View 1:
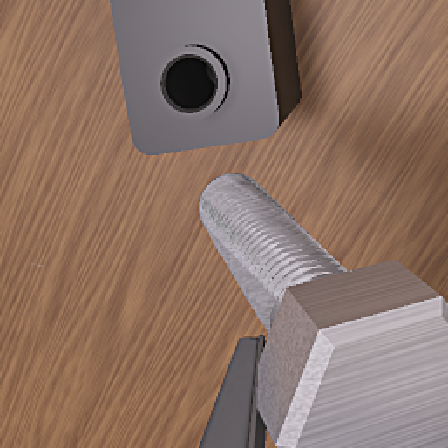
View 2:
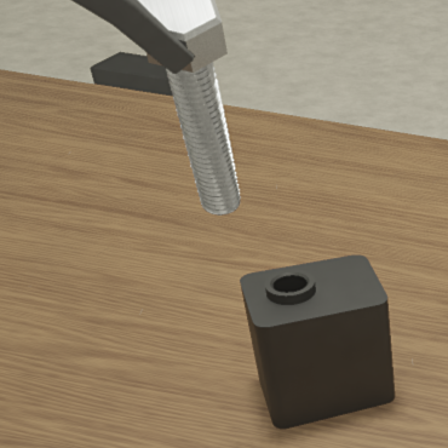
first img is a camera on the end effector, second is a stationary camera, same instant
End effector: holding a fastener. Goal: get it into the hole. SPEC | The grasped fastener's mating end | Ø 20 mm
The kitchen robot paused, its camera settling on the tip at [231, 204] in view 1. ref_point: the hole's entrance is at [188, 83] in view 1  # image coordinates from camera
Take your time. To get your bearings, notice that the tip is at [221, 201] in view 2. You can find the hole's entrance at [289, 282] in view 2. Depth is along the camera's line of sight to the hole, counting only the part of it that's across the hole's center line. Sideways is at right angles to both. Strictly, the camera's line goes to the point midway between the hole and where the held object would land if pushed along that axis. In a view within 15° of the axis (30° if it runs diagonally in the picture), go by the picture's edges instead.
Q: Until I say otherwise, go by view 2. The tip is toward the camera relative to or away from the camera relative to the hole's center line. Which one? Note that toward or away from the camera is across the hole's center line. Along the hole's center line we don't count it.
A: toward
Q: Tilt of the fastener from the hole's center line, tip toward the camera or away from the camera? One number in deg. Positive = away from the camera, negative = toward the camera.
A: 22
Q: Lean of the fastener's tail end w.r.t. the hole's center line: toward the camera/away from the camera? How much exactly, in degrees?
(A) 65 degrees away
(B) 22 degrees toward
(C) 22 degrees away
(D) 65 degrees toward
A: B
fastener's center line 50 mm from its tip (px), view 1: [273, 258]
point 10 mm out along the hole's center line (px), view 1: [182, 86]
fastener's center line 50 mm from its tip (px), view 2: [205, 133]
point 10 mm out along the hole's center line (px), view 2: [287, 268]
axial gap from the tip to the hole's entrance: 75 mm
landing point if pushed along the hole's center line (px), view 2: [244, 316]
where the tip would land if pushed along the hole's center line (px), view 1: [269, 153]
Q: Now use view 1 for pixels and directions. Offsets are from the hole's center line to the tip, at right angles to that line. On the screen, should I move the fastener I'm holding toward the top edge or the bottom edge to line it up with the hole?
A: top
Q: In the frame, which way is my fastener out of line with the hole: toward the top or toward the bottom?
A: bottom
